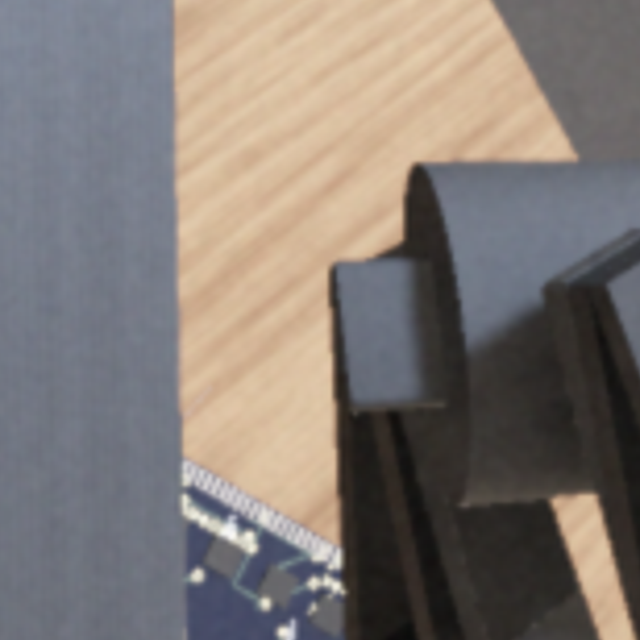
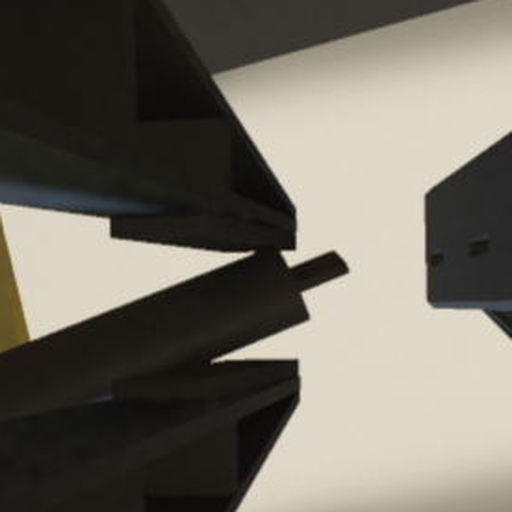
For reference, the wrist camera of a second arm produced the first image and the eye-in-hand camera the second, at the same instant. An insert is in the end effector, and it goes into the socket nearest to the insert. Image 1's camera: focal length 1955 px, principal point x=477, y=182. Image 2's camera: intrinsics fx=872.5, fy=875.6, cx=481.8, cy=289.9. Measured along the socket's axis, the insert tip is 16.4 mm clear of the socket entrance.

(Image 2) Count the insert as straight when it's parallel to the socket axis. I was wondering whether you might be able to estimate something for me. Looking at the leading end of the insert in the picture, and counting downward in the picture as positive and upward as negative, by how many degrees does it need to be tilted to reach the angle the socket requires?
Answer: +21°
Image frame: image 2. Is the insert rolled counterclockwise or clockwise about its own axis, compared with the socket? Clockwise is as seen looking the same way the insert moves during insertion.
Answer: Clockwise
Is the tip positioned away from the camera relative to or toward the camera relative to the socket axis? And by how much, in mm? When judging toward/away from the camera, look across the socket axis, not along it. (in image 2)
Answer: Away, 3.2 mm
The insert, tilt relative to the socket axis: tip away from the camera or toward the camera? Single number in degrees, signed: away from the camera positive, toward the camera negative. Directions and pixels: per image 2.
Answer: 1
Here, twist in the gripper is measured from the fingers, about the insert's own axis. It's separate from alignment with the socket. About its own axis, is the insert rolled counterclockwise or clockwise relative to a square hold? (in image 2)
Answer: Clockwise
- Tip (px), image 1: x=339, y=335
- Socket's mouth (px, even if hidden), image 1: x=107, y=411
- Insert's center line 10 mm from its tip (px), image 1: x=485, y=328
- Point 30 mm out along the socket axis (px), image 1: x=476, y=372
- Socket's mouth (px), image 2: x=478, y=246
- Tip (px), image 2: x=342, y=260
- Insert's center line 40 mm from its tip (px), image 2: x=10, y=394
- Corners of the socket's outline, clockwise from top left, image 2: x=469, y=241, x=487, y=236, x=488, y=252, x=469, y=256
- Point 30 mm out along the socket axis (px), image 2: x=225, y=249
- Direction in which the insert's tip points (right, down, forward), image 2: [0.90, -0.38, 0.23]
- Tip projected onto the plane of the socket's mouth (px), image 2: x=472, y=259
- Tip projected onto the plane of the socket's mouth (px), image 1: x=120, y=353
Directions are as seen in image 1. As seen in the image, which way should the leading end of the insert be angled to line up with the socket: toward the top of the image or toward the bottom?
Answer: bottom
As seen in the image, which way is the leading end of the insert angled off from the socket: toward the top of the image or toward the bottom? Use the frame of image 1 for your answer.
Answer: top
